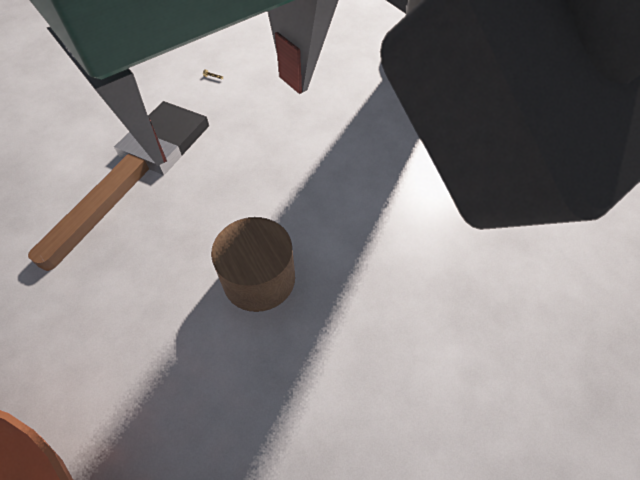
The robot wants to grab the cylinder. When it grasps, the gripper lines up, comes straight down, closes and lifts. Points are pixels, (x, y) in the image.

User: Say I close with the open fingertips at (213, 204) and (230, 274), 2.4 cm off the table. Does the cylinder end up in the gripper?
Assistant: No.
